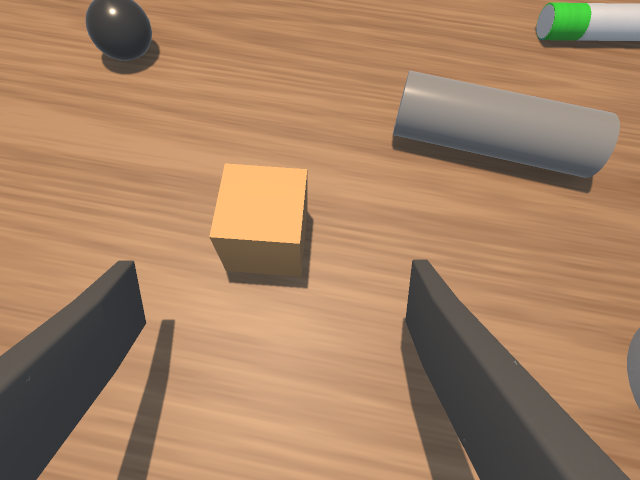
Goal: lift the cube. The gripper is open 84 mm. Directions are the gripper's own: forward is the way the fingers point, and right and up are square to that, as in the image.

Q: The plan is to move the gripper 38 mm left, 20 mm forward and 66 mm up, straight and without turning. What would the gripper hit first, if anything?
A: Nothing
